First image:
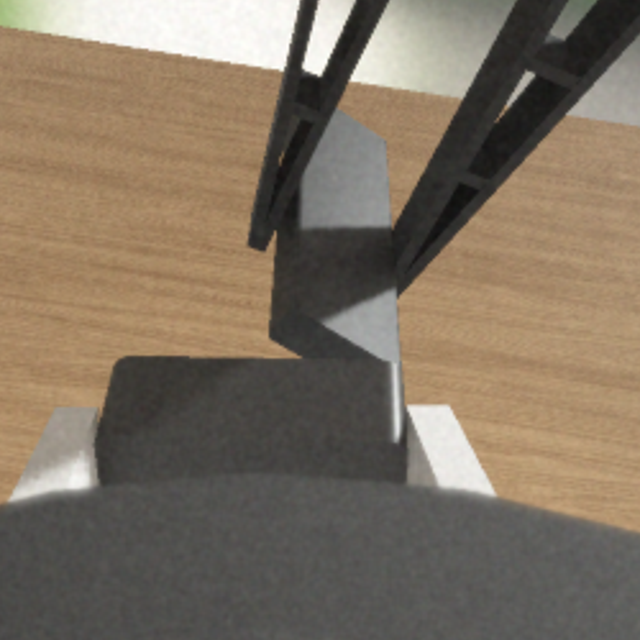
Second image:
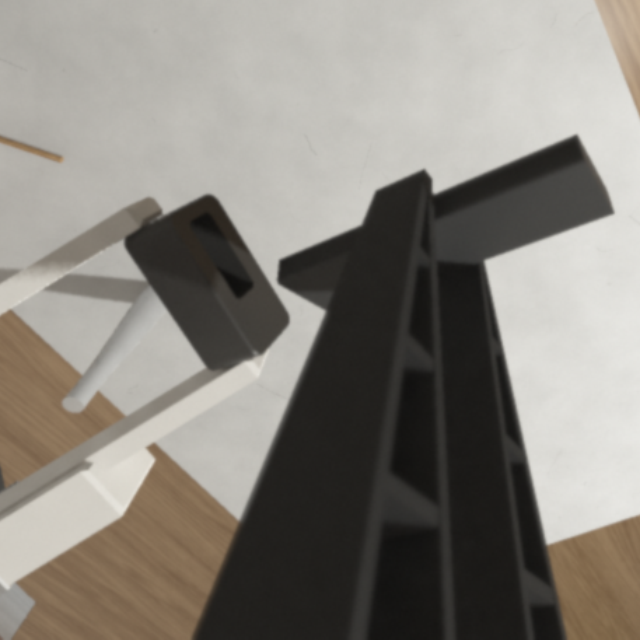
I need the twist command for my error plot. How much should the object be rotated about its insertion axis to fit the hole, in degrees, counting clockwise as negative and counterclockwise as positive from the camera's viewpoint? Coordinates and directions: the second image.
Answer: -36°
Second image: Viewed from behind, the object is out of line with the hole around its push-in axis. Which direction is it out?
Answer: Counterclockwise
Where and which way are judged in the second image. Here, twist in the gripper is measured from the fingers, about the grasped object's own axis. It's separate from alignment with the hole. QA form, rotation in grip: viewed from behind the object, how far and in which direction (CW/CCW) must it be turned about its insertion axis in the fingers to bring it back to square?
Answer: 13° CW
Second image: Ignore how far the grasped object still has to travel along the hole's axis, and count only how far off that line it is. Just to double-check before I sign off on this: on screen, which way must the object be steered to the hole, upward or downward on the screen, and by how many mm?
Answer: Upward, 15.1 mm
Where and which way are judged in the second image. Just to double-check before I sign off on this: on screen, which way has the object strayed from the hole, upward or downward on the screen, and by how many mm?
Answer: Downward, 15.1 mm
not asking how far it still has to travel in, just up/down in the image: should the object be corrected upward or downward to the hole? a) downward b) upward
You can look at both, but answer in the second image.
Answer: b
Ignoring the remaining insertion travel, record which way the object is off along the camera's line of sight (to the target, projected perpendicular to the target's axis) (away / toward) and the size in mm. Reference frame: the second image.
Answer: Away, 6.9 mm
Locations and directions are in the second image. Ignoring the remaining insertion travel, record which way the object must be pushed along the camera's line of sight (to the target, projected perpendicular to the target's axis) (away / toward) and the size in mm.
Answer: Toward, 6.9 mm
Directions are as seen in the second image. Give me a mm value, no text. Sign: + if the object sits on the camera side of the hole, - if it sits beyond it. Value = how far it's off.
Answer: -6.9
